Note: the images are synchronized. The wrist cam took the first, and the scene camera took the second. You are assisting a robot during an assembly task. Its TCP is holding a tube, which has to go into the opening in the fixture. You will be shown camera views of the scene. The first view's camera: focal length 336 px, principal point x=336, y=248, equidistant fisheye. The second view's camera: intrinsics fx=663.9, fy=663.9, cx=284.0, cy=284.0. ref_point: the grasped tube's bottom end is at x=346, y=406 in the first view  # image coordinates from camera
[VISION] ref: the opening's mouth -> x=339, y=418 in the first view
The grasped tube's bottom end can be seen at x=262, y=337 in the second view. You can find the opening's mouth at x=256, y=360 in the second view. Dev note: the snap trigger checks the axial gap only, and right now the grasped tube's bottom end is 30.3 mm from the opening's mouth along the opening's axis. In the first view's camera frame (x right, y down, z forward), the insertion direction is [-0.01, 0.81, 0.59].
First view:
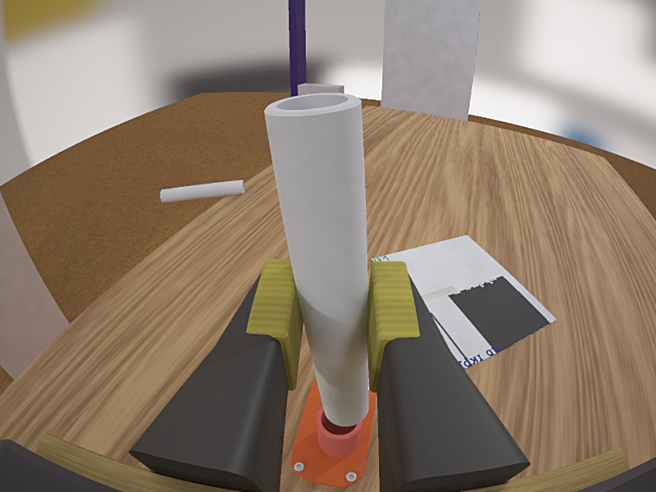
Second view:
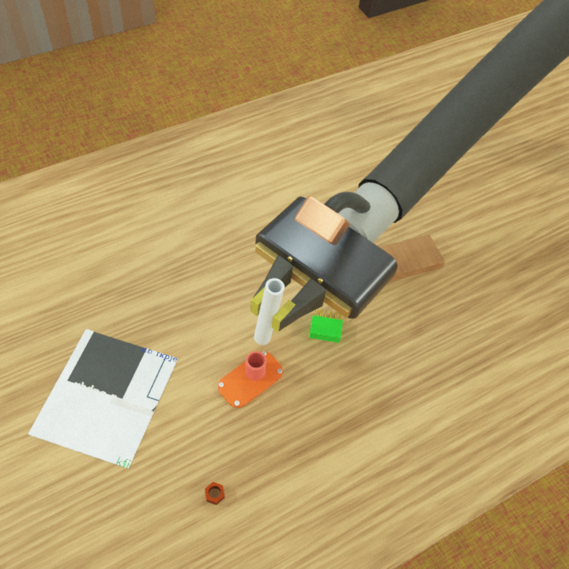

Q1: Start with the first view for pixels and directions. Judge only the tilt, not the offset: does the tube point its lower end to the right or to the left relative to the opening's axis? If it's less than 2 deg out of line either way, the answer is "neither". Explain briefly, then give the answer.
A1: Lower end at x=346, y=406
50 mm back along its center line: x=334, y=307
If it were straight, that would be at x=352, y=306
The difference has a component of 17.7 px to the left
At about 4.39 px/mm, that's 17.7 / 4.39 = 4.0 mm
Its rear end leans asin(4.0 / 50) = 5° that way, so its lower end points to the right
Answer: Right
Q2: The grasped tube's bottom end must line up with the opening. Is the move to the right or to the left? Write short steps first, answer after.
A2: Lower end at x=346, y=406, opening at x=339, y=418
Gap along the axis ≈ 30.3 mm
Pushed straight in, it lands at x=344, y=438
Its miss has a component of 5.5 px to the right
Scale that way ≈ 2.39 px/mm
Offset = 5.5 / 2.39 = 2.3 mm
Answer: Left
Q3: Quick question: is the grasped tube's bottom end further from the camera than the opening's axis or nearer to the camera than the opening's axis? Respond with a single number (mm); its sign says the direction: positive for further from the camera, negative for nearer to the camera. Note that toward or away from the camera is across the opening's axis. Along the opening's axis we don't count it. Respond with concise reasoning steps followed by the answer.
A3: The first view: lower end at x=346, y=406, opening at x=339, y=418
The second view: lower end at x=262, y=337, opening at x=256, y=360
Let g be the gap along the axis, d the offset away from the first view's camera, and s the offset to the right in the first view
s ≈ 2.3 mm
In the first view it looks 4.3 mm out along the axis: 0.42 g + 0.91 d - 0.02 s = 4.3
In the second view it looks 21.1 mm out along the axis: 0.44 g - 0.7 d + 0.56 s = 21.1
Solving: g = 30.3 mm, d = -9.2 mm
Answer: -9.2
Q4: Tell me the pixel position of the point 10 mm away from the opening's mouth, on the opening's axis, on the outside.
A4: x=339, y=408
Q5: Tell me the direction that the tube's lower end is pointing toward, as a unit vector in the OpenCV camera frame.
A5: [0.07, 0.80, 0.59]
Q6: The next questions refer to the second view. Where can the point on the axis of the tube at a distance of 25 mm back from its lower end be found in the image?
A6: x=265, y=325
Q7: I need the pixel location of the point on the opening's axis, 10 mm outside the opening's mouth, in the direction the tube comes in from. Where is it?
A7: x=256, y=355
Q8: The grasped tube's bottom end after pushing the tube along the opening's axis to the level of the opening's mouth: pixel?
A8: x=260, y=352
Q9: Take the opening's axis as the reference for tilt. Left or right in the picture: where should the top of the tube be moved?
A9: Left
